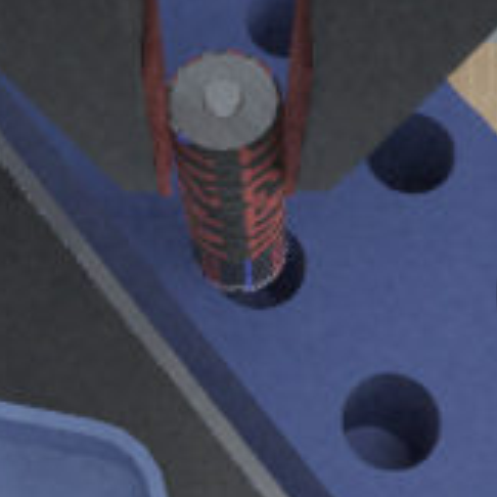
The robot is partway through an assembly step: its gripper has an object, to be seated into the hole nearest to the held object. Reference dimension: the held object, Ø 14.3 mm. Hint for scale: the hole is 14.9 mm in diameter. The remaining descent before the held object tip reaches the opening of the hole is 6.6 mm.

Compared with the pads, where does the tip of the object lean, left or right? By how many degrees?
3° right
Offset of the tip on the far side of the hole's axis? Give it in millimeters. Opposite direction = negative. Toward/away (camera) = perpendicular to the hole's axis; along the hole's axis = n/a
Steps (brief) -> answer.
Tip at [239, 249], hole at [259, 264]
Gap along the axis ≈ 6.6 mm
Pushed straight in, it lands at [239, 264]
Its miss has a component of 0.9 px closer to the camera
Scale that way ≈ 5.99 px/mm
Offset = 0.9 / 5.99 = 0.2 mm
So: -0.2
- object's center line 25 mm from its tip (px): [232, 184]
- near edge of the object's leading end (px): [237, 293]
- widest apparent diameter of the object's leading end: 93 px
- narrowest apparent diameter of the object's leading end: 87 px
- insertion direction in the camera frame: [0.00, 0.43, 0.90]
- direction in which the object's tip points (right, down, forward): [0.05, 0.43, 0.90]
